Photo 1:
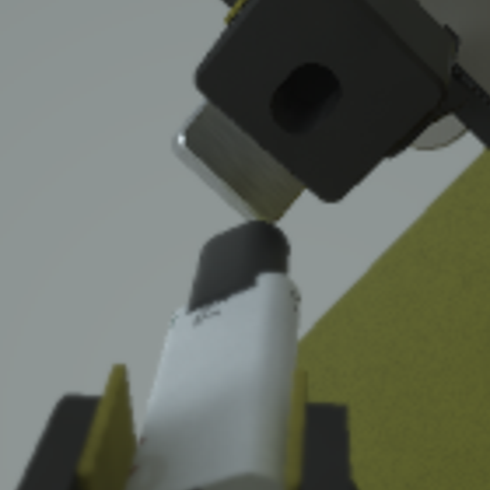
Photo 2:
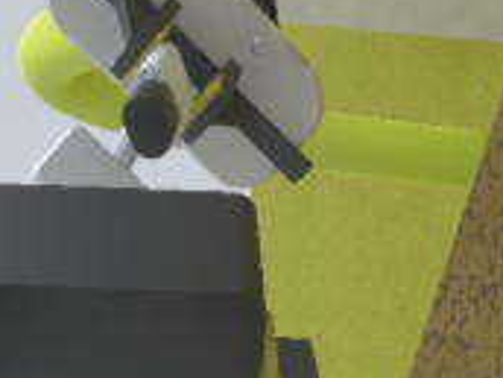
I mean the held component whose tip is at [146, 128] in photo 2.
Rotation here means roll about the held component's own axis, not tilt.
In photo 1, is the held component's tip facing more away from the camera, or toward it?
Away
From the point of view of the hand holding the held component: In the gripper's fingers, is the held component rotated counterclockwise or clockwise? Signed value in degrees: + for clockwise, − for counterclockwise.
-25.9
